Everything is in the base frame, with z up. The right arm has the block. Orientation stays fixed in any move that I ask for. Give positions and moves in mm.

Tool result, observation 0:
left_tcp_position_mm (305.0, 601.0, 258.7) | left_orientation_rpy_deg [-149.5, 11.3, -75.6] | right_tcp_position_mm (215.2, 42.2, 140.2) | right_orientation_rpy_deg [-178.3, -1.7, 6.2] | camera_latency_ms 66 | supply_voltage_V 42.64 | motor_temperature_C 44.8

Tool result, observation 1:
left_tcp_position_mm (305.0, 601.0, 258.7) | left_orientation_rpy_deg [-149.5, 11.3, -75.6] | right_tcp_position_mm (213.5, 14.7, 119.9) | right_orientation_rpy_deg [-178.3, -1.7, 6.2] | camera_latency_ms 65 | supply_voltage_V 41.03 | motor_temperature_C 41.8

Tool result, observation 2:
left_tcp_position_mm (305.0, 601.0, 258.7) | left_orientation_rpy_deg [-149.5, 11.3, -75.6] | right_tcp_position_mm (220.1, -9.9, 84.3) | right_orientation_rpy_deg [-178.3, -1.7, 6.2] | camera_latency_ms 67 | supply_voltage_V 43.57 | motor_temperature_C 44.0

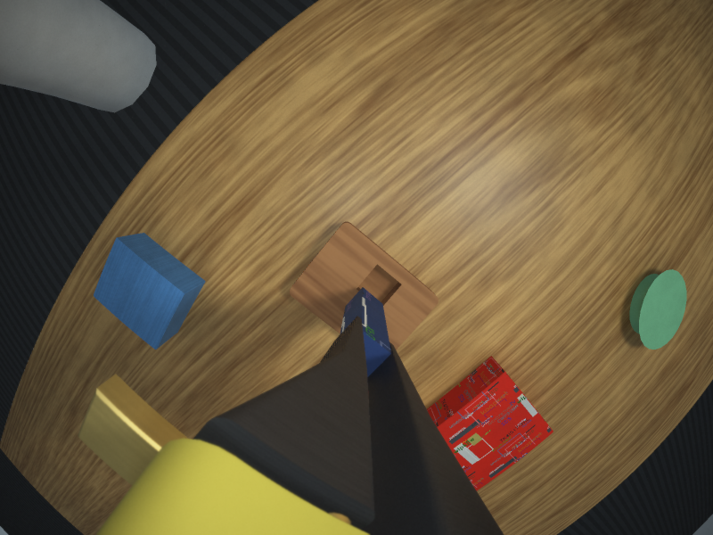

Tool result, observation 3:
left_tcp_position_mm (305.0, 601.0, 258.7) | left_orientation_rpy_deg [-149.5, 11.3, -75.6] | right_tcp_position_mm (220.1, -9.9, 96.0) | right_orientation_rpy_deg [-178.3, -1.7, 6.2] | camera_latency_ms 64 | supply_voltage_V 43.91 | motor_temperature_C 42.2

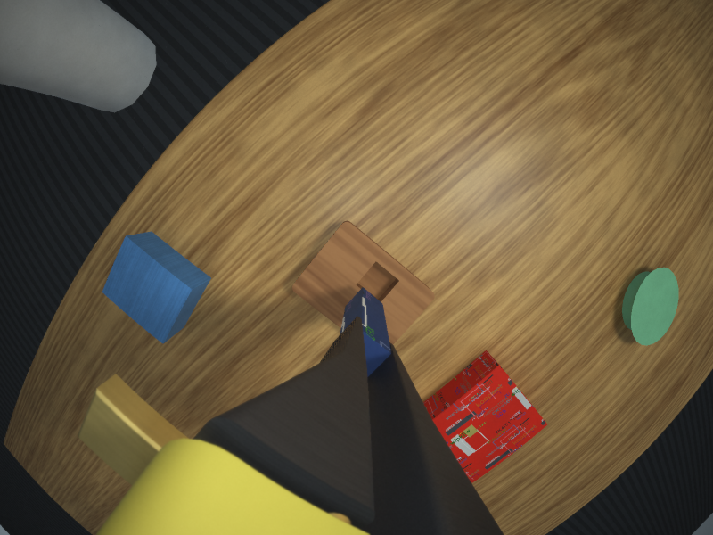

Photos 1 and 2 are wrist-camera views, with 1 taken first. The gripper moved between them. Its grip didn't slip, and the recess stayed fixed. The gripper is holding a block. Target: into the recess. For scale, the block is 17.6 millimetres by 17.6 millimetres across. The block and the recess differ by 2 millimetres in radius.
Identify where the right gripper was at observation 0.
(215.2, 42.2, 140.2)
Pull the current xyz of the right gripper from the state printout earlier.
(220.1, -9.9, 96.0)
